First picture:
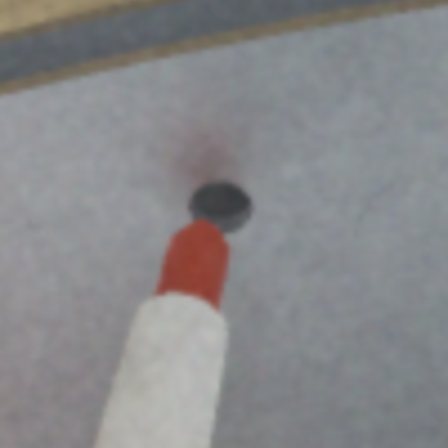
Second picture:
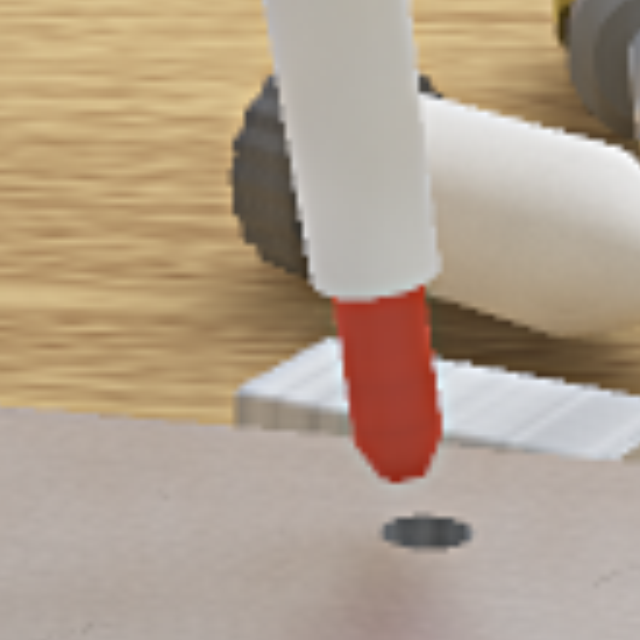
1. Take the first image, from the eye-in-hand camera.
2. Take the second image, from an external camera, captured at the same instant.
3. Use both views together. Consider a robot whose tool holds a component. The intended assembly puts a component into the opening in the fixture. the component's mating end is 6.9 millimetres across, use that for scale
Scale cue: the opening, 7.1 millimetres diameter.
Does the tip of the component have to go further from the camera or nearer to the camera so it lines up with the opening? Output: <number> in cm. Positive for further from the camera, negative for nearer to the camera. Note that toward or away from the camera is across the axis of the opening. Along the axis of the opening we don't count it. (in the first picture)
-0.1
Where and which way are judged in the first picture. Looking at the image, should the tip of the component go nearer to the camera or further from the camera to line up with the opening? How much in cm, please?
Nearer, 0.1 cm
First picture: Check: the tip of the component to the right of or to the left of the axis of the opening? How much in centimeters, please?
Left, 0.2 cm
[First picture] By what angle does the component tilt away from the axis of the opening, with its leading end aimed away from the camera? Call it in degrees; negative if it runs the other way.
-7
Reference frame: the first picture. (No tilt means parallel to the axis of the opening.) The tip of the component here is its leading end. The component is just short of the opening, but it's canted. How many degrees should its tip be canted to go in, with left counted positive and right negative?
+5°
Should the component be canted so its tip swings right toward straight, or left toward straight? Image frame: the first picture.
Left
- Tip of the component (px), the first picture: [203, 234]
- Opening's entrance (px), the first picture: [220, 207]
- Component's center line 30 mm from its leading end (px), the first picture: [157, 426]
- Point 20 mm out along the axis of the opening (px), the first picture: [212, 306]
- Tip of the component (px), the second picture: [403, 471]
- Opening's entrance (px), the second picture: [427, 532]
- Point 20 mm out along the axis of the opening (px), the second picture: [428, 281]
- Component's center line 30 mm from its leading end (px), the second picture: [350, 100]
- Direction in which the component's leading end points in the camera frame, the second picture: [0.16, 0.95, 0.25]
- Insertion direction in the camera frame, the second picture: [0.02, 0.98, 0.21]
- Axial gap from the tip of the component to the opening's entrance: 0.5 cm
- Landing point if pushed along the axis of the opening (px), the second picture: [403, 531]
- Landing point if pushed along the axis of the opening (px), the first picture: [205, 212]
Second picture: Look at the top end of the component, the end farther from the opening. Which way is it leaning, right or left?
Left
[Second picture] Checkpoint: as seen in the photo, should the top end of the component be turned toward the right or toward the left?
right
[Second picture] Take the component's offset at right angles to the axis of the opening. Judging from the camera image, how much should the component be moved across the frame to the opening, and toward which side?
2 mm toward the right
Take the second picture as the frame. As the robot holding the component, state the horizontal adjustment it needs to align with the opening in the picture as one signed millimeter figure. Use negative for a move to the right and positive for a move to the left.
-2 mm
